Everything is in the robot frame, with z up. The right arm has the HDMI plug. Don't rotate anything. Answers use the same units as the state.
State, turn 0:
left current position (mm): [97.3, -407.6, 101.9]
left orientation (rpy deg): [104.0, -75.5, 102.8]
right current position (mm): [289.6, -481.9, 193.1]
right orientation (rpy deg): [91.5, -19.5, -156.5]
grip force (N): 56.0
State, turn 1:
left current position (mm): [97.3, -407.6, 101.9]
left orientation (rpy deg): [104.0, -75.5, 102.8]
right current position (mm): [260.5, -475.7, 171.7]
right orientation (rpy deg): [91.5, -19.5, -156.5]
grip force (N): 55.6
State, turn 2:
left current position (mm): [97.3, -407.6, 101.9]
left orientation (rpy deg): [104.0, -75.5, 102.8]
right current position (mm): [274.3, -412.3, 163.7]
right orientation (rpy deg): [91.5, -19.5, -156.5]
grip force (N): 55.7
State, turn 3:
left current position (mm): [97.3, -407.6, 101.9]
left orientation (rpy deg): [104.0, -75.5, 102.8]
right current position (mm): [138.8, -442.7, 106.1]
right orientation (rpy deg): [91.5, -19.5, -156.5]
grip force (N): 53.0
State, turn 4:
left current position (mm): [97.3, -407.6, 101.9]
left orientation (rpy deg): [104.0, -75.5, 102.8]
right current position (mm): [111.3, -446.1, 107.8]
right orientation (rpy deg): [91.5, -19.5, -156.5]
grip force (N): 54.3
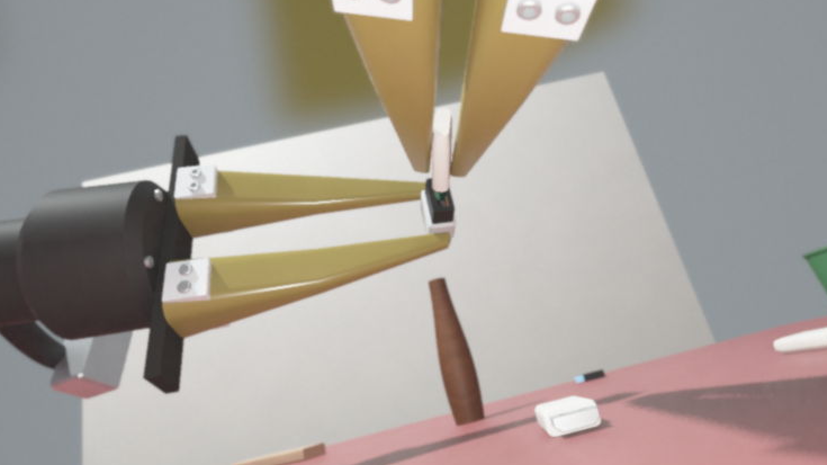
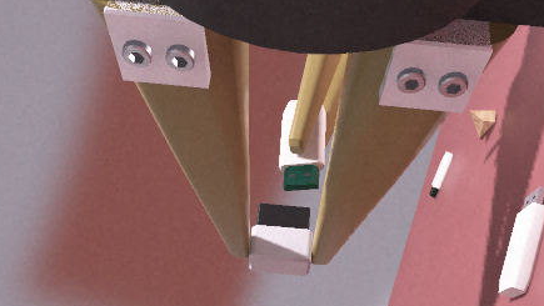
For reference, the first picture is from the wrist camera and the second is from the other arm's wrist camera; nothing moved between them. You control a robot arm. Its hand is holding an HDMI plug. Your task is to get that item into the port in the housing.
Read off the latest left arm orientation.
[104.0, -75.5, 102.8]

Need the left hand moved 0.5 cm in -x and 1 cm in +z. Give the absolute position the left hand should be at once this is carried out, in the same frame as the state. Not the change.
[92.3, -407.6, 111.9]
